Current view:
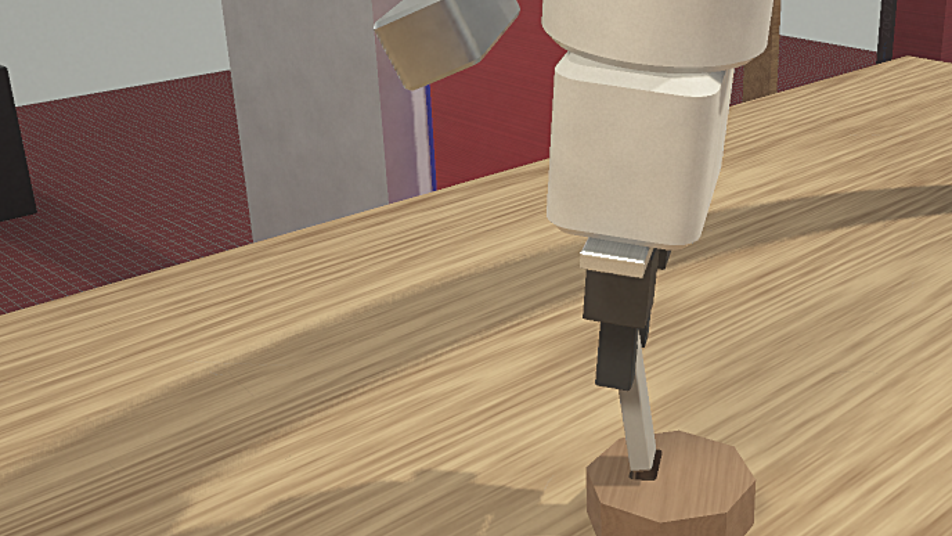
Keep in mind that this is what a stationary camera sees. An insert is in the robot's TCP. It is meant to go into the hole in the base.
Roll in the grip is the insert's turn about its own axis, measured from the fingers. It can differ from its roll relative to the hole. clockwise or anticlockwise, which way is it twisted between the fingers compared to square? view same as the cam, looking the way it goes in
anticlockwise
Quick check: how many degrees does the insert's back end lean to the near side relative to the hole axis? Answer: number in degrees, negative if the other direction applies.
-8.6
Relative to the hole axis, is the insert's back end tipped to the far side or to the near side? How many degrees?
8.6 degrees to the far side
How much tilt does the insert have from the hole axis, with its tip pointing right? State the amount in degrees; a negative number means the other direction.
8.2
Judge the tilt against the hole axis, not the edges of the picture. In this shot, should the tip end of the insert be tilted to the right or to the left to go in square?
It should be tilted to the left.
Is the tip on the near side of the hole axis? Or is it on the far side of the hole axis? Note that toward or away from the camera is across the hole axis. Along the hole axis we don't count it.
near side
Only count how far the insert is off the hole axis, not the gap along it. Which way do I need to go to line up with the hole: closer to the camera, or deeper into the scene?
Deeper into the scene.
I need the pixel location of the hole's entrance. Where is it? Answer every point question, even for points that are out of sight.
(645, 464)
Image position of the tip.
(643, 461)
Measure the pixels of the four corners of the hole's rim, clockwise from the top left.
(636, 447), (663, 449), (656, 481), (628, 479)
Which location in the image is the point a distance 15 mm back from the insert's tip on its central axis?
(638, 424)
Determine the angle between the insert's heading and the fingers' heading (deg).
19.1
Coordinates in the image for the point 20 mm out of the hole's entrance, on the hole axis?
(646, 417)
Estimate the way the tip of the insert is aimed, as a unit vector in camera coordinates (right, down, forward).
[0.14, 0.96, 0.24]
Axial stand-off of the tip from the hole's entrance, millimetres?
4 mm
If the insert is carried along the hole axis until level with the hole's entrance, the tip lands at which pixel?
(643, 470)
